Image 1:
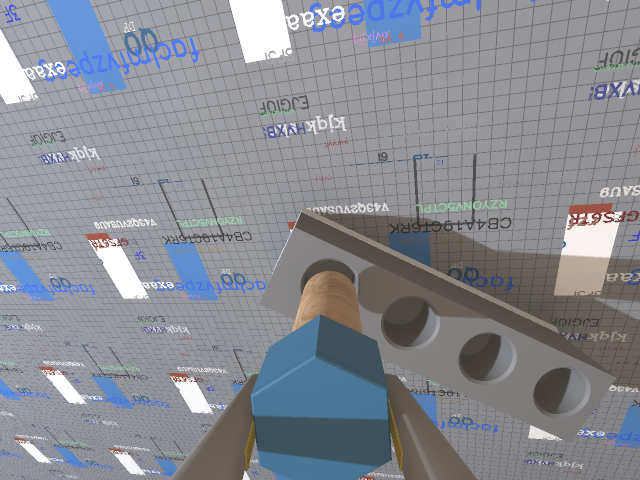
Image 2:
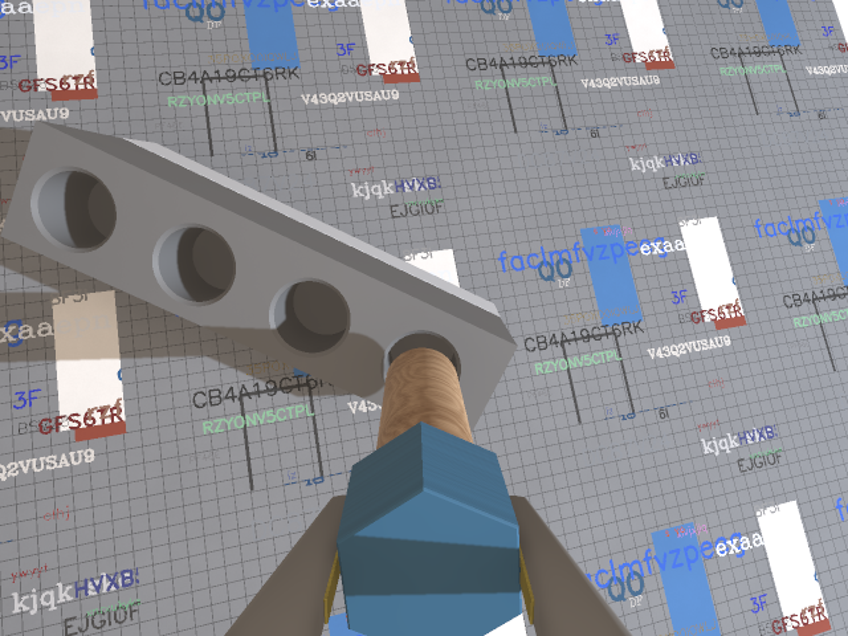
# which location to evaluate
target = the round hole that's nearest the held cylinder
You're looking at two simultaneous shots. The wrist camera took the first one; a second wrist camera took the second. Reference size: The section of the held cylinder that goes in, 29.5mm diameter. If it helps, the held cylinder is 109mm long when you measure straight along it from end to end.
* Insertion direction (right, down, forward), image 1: [0.00, -0.20, 0.98]

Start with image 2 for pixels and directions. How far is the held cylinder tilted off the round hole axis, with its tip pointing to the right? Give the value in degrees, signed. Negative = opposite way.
-2

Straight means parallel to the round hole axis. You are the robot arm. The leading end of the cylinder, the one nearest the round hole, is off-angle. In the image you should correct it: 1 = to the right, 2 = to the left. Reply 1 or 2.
1

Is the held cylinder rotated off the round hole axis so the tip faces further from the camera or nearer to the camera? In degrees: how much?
Nearer, 2°

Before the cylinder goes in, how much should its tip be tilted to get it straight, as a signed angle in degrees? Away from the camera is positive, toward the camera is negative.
+2°
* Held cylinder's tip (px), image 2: (421,382)
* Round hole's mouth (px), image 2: (420,369)
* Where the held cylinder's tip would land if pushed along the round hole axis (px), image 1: (329,287)
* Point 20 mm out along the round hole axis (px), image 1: (331,299)
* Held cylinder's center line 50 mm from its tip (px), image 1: (327,336)
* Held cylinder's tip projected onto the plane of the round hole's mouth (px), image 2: (422,369)
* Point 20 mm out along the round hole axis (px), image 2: (420,384)
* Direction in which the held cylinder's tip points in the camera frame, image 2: [-0.03, -0.24, 0.97]
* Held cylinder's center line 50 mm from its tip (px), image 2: (424,440)
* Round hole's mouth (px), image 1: (330,287)
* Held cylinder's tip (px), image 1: (329,297)
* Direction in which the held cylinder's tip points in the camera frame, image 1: [0.04, -0.17, 0.98]

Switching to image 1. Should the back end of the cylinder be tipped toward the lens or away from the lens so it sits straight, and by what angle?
Away from the lens, 2°

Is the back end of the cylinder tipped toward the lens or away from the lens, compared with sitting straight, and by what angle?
Toward the lens, 2°
